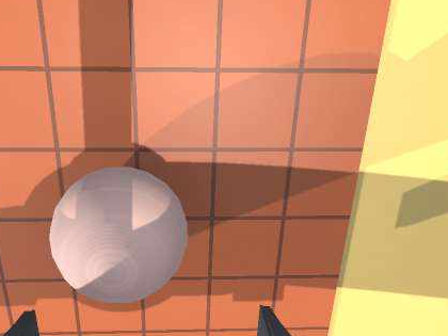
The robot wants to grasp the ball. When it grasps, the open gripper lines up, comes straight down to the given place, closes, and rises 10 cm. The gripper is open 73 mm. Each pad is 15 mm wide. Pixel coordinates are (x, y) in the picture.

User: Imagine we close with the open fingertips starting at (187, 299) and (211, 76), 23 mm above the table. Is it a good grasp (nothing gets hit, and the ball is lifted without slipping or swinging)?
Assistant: No.
